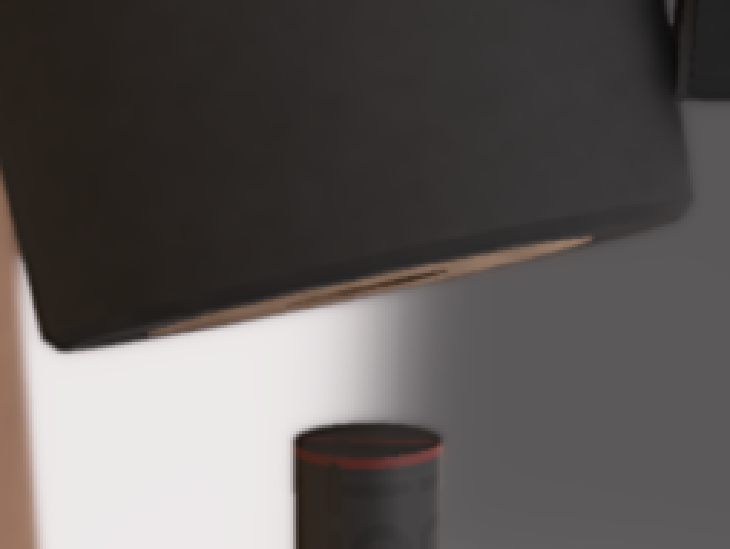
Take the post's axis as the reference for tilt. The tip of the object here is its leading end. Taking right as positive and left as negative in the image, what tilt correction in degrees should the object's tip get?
-11°
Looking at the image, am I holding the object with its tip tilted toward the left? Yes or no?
No
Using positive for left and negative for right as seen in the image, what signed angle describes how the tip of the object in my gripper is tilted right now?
-11°
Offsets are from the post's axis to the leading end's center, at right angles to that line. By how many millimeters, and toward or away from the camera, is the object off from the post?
1.5 mm away from the camera.
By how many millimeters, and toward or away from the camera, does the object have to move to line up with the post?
1.5 mm toward the camera.
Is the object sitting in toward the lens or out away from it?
out
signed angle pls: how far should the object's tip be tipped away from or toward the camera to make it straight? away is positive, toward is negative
+11°
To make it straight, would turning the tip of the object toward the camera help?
No
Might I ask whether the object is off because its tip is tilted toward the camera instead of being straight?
Yes
